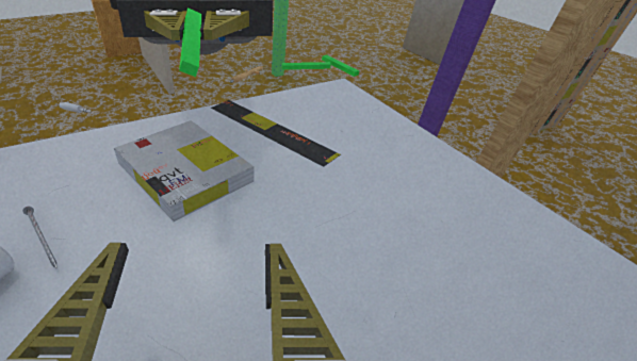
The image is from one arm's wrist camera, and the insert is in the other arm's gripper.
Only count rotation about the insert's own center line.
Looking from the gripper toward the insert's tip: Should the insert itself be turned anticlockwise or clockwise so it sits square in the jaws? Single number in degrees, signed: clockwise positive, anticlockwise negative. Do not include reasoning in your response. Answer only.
23

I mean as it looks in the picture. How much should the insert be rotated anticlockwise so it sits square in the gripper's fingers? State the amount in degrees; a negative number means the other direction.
23
